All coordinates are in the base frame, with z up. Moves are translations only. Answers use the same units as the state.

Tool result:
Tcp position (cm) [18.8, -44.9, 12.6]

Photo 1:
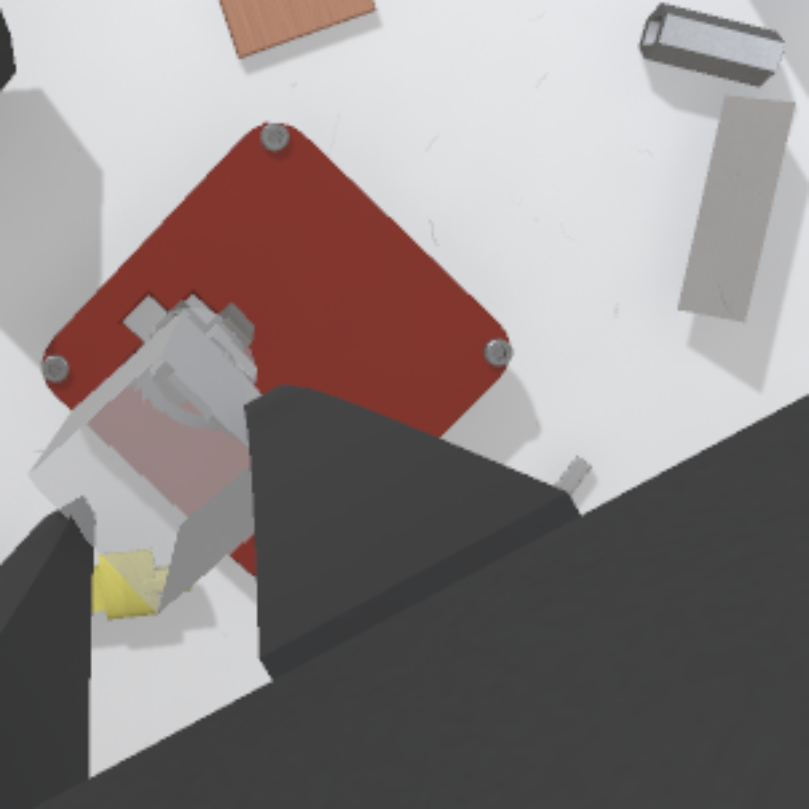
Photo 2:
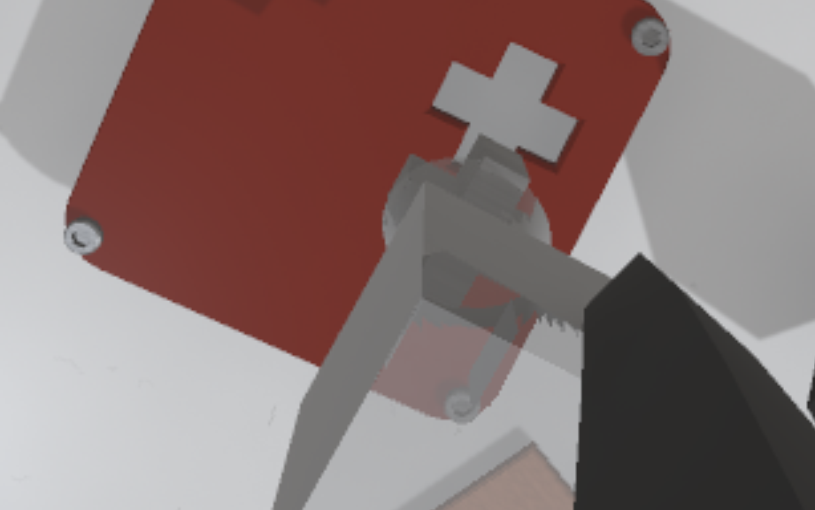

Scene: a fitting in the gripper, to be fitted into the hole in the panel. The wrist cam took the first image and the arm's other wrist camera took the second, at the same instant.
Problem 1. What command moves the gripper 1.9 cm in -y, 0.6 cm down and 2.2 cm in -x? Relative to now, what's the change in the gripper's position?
[-2.2, -1.9, -0.6]
